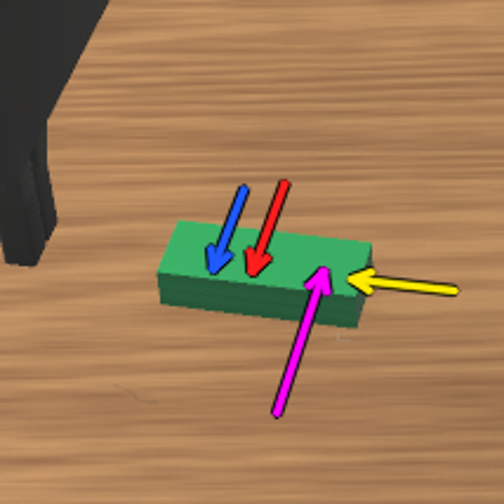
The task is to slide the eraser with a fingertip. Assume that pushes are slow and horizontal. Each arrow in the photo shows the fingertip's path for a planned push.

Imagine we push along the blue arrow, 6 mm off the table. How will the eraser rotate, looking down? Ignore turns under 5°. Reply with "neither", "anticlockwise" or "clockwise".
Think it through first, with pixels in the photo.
The push goes from [244, 189] to [213, 269].
In the photo, it goes mostly down.
The center of mass is at [266, 273].
The push's line passes left of the center of mass.
Pushing down, left of the center of mass, turns it counterclockwise.
Answer: anticlockwise
